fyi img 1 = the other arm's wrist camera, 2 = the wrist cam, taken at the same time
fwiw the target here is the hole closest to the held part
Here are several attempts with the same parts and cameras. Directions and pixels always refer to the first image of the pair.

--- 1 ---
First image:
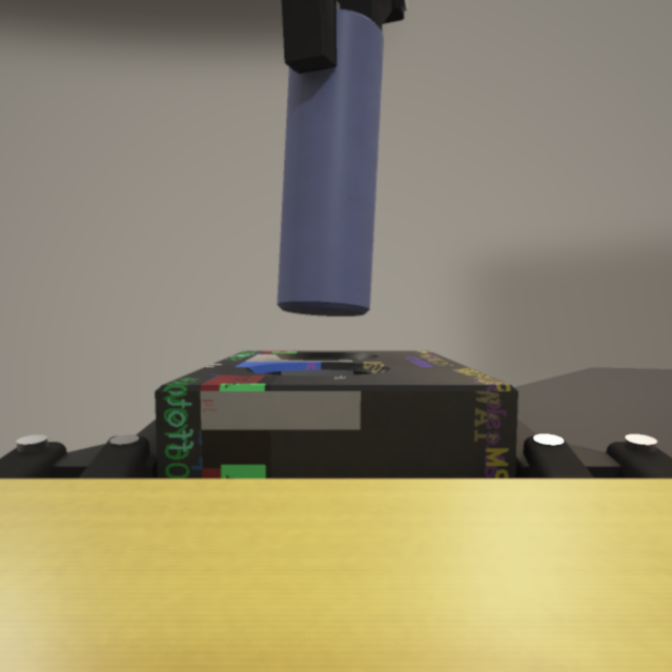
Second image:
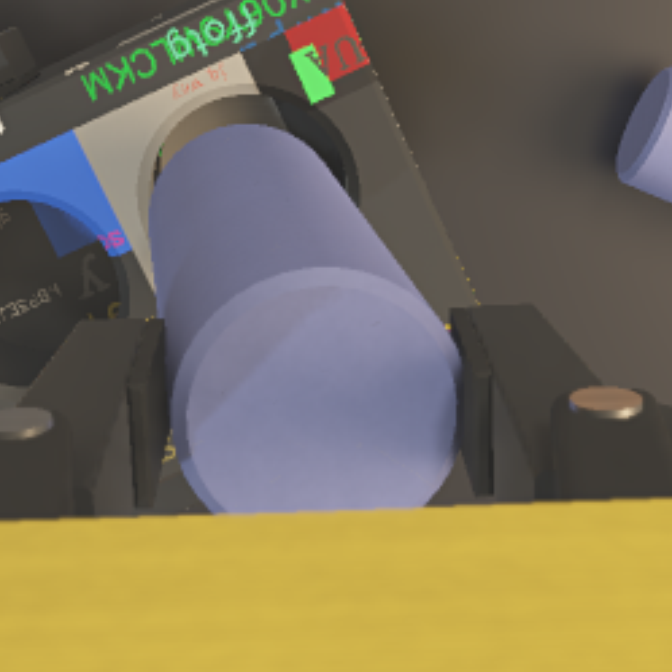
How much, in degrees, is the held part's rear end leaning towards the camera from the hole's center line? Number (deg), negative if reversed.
-6
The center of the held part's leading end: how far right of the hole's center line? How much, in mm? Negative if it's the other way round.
0
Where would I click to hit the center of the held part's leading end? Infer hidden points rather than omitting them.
(323, 312)
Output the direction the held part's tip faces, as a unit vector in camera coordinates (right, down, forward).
[-0.05, 1.00, 0.01]

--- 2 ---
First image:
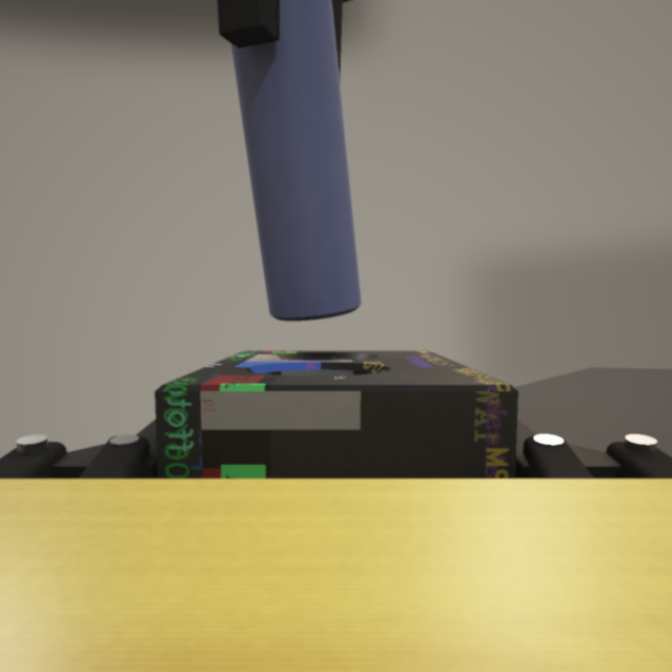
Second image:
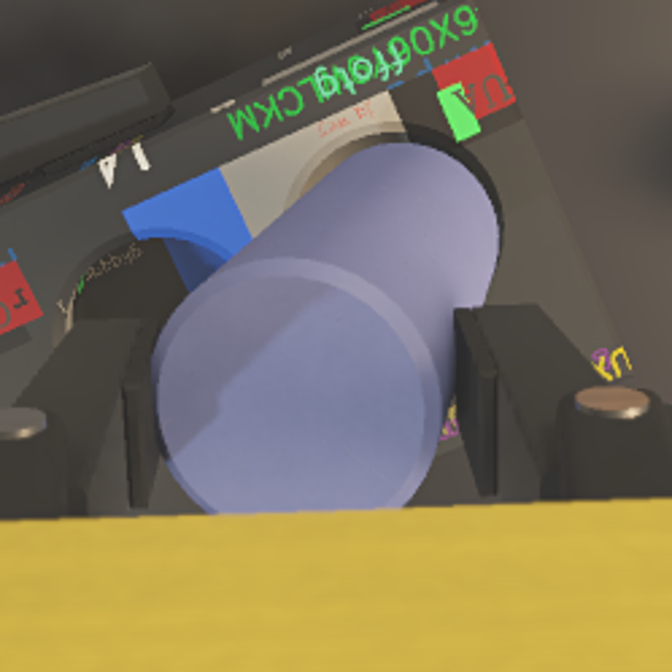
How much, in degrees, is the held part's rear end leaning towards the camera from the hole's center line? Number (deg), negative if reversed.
9
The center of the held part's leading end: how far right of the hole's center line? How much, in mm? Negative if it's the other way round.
-2
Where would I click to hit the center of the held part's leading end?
(316, 312)
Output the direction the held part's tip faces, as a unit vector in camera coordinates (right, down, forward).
[0.11, 0.96, 0.27]

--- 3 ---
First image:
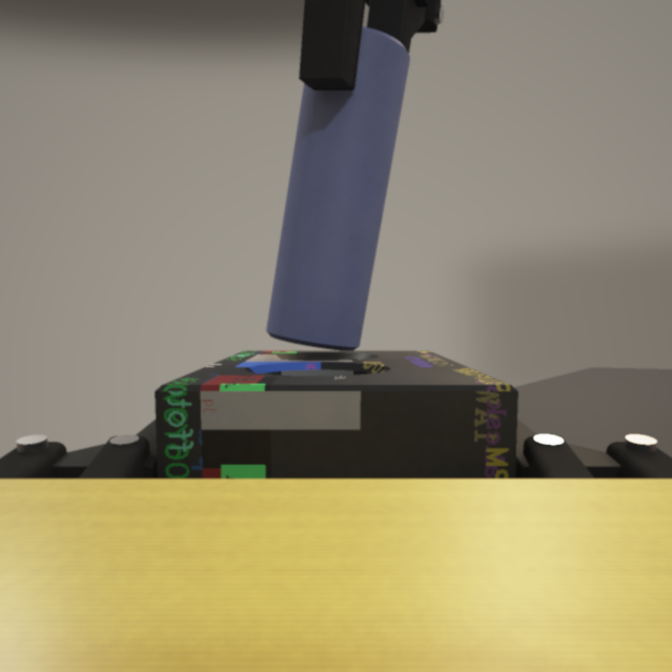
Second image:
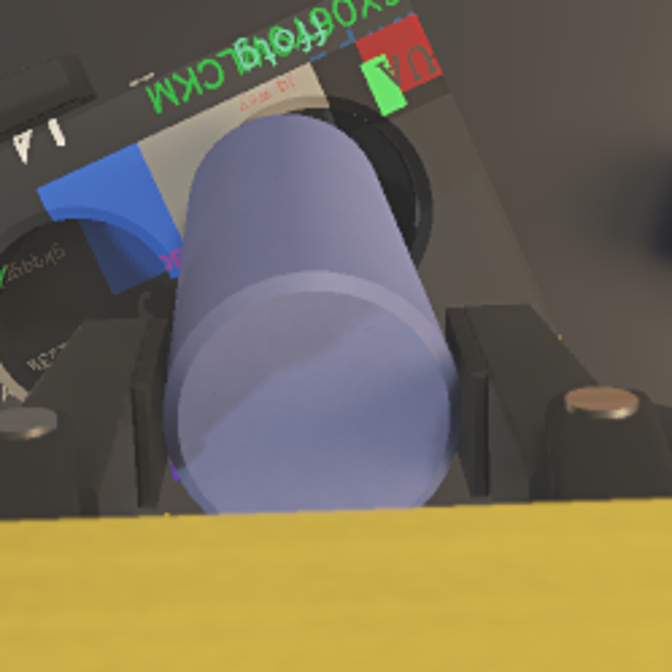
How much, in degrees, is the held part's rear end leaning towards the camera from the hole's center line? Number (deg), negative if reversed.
2
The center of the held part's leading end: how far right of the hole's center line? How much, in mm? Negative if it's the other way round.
-2
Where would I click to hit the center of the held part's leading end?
(312, 342)
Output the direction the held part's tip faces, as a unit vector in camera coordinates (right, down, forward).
[-0.17, 0.98, 0.14]
